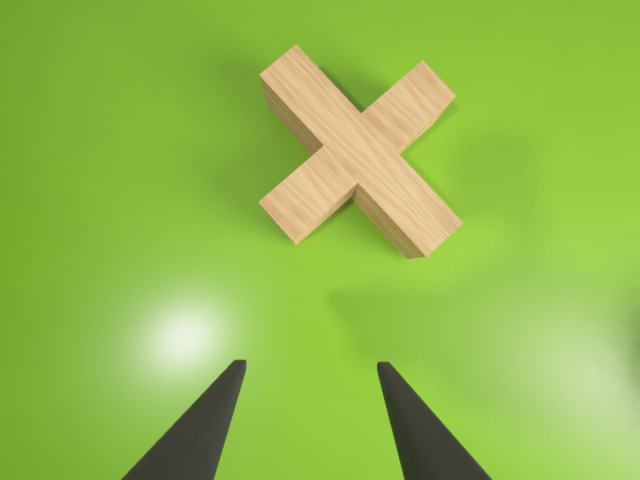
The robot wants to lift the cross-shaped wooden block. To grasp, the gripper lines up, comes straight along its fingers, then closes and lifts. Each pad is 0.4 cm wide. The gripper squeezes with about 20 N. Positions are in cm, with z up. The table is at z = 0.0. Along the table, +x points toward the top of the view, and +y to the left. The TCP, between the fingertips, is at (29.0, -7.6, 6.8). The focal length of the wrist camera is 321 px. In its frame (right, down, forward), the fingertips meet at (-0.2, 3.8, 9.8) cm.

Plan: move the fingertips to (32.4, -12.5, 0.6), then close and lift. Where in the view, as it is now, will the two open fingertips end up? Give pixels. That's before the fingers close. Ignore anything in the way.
(369, 259) and (447, 260)

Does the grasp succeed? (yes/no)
no

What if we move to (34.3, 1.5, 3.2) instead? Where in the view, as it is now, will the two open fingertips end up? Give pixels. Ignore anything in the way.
(51, 211) and (146, 213)

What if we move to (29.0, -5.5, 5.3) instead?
(195, 352) and (309, 354)

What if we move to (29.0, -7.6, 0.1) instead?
(273, 326) and (351, 327)
